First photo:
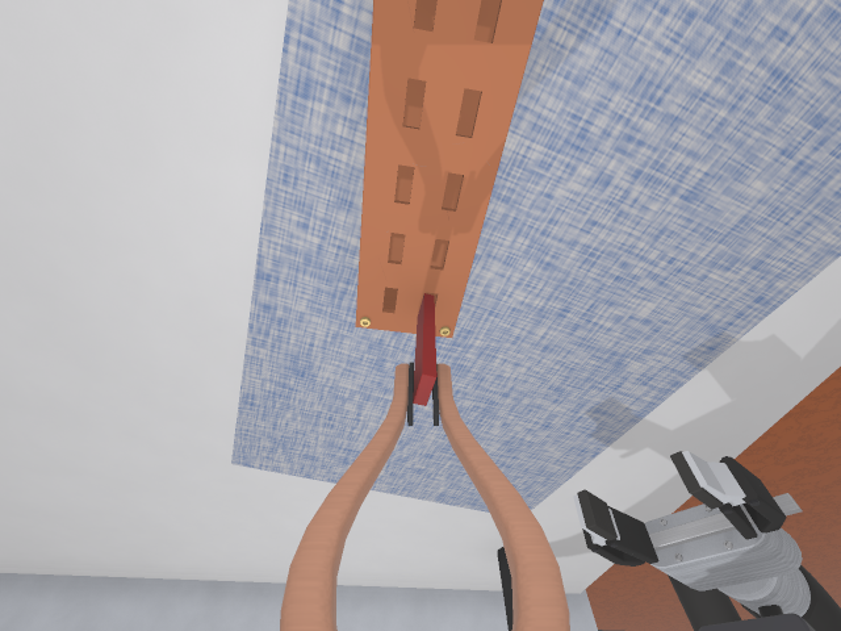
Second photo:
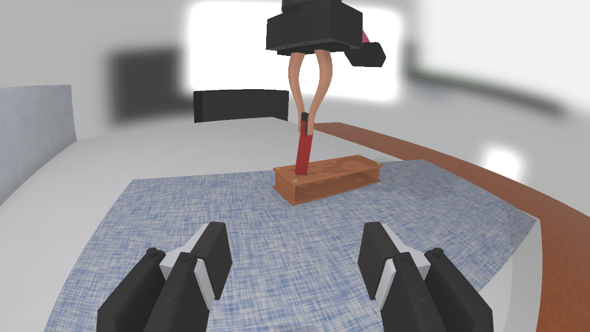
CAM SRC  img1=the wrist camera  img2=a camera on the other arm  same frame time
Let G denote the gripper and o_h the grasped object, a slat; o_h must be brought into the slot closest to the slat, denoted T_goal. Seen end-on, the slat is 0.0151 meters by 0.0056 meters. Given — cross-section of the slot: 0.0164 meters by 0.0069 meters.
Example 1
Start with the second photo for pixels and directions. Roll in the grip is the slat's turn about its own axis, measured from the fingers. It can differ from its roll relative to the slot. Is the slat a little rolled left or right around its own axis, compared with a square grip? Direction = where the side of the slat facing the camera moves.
Left

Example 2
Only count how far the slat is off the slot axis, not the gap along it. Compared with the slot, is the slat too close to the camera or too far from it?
Too far

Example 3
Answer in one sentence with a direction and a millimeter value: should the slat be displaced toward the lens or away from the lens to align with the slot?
It should be displaced 1.9 mm toward the lens.

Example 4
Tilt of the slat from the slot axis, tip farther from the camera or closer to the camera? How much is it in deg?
Closer, 6°

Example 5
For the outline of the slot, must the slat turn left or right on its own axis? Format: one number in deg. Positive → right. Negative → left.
6

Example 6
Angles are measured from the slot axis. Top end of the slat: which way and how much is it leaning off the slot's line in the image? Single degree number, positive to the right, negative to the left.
5°

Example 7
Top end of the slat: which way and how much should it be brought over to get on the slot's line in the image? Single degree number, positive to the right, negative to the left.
-5°

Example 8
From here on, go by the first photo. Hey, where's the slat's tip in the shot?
(425, 306)

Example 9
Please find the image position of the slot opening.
(429, 305)

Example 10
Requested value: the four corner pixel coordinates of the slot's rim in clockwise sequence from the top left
(425, 292), (438, 293), (432, 318), (420, 316)

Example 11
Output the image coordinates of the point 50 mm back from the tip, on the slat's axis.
(424, 362)

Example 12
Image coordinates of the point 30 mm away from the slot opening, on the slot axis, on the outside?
(430, 341)

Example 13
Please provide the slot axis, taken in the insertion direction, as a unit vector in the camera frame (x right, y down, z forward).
[0.00, -0.60, 0.80]

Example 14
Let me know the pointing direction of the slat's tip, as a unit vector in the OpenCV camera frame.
[0.02, -0.49, 0.87]

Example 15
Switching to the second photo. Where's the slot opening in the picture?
(301, 175)

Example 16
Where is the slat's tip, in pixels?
(300, 173)

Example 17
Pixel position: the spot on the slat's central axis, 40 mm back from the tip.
(305, 143)

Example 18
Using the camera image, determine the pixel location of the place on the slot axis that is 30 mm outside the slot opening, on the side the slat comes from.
(302, 153)

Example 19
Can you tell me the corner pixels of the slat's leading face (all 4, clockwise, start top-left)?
(294, 173), (304, 173), (306, 174), (296, 174)

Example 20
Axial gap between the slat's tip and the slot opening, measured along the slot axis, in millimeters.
1.7 mm

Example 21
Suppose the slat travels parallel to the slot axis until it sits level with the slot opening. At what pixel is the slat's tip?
(300, 175)

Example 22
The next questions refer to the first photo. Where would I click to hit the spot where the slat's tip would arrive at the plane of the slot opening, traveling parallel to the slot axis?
(425, 304)

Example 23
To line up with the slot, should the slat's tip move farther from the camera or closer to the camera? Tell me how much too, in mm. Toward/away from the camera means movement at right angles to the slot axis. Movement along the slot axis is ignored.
Farther, 0.8 mm

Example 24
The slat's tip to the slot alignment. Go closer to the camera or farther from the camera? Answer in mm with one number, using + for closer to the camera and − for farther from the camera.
-0.8
